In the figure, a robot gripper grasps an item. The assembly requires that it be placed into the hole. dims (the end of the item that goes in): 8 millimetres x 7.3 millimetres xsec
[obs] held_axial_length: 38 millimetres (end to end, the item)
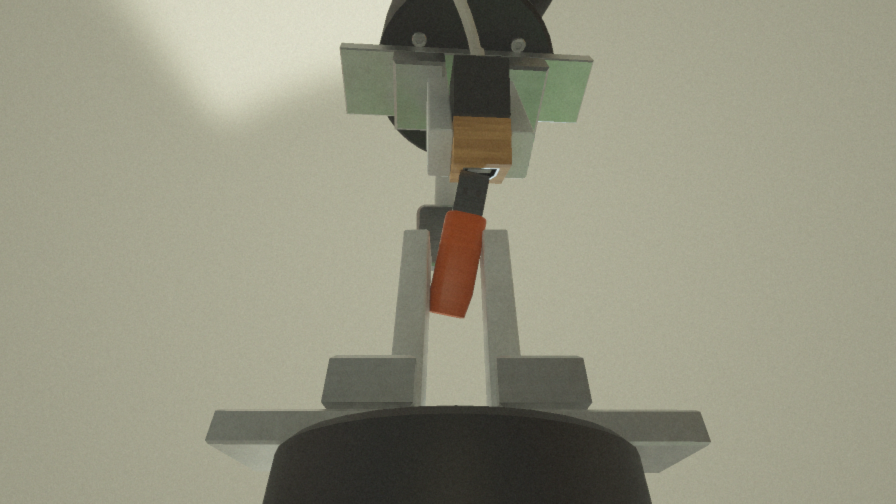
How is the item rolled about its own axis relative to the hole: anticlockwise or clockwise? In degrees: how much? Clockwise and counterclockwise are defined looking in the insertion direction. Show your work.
Across its tip, its midline runs from (459,173) to (487,180)
Matched to the hole, that would run from (459,173) to (487,180)
So it's rolled about 0°
So: 0°
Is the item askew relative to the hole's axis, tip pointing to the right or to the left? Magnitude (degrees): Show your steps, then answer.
Tip at (473,177)
30 mm back along its center line: (452,283)
If it were straight, that would be at (474,286)
The difference has a component of 22.4 px to the left
At about 3.83 px/mm, that's 22.4 / 3.83 = 5.8 mm
Its back end leans asin(5.8 / 30) = 11° that way, so its tip points to the right
So: 11° right
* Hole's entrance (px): (479,174)
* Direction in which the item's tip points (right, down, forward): [0.20, -0.96, 0.19]
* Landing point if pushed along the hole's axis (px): (473,174)
